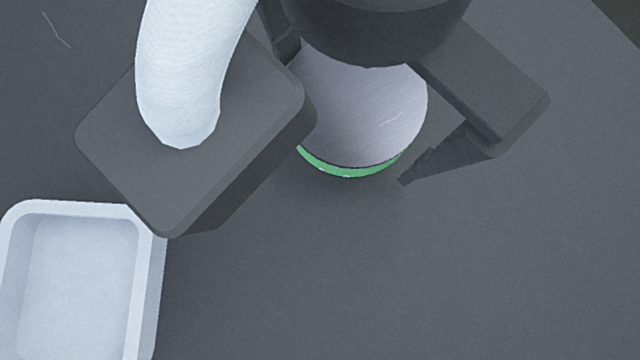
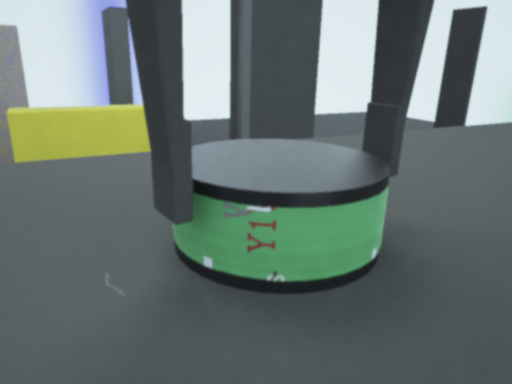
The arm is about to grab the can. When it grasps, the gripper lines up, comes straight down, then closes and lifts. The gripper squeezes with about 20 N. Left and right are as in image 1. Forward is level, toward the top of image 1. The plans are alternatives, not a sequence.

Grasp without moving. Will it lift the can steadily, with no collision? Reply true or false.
true

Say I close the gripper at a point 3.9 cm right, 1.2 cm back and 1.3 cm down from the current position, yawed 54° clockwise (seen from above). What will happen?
A finger catches its edge, and pushes it aside.

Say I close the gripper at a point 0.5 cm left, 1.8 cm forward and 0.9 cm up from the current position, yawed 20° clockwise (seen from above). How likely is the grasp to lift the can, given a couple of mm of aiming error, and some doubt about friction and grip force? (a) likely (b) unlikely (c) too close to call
b

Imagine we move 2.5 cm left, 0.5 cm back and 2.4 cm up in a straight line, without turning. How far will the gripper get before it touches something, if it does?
All the way

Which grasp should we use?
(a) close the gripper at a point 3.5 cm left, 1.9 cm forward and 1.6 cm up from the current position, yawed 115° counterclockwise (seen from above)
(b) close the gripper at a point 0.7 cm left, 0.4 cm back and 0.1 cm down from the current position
(b)

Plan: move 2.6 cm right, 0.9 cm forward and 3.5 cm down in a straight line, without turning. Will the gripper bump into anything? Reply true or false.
true

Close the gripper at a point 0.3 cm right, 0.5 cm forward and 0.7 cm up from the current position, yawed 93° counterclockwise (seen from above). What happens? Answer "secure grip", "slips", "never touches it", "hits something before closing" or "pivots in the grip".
secure grip

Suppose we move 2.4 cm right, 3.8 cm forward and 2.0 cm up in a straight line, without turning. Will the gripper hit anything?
No

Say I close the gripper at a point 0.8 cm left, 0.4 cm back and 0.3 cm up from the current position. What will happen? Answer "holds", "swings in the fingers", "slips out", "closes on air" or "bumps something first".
holds

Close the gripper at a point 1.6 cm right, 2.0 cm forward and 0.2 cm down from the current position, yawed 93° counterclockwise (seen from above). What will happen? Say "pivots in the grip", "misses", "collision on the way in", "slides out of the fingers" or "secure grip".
collision on the way in
